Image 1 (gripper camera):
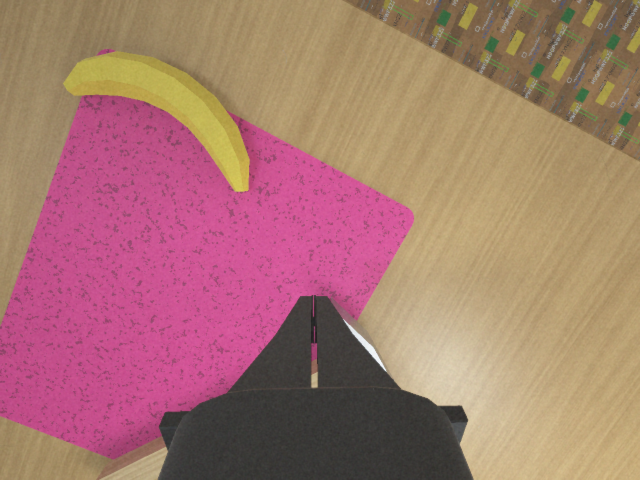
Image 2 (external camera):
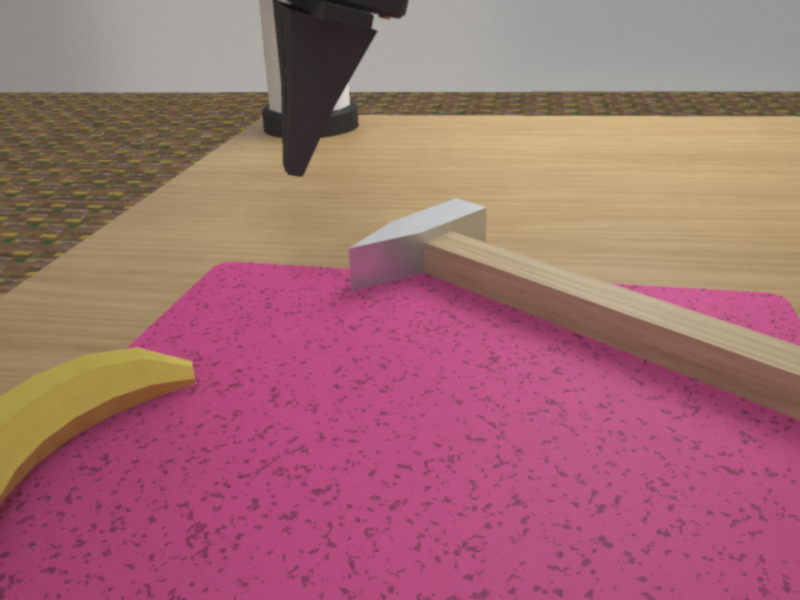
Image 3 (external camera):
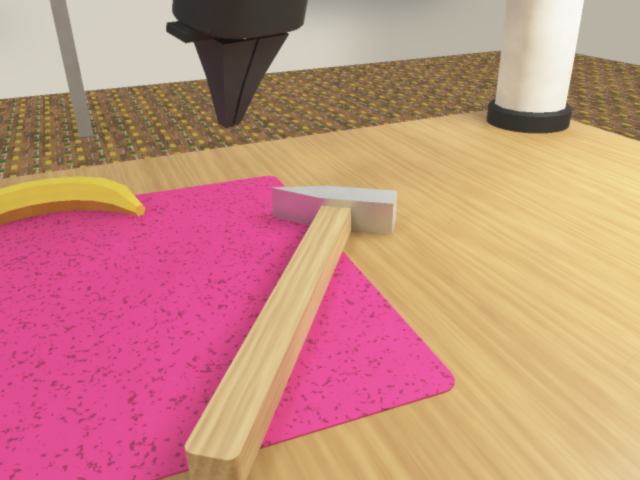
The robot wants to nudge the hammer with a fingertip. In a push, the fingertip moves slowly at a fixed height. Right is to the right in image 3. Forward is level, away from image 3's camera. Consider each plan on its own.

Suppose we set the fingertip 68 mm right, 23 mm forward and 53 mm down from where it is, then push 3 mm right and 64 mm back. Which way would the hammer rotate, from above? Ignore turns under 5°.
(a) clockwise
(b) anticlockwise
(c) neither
b

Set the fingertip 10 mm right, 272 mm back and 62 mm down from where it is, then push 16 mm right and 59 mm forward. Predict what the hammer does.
It slides along with almost no turn.

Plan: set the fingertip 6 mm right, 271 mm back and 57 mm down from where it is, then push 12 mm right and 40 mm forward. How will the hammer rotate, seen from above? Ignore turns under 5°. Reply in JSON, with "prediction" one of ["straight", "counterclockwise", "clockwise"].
{"prediction": "straight"}

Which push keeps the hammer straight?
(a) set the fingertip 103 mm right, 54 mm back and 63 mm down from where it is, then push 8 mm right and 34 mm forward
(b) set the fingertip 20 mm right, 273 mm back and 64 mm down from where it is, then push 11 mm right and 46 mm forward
(b)
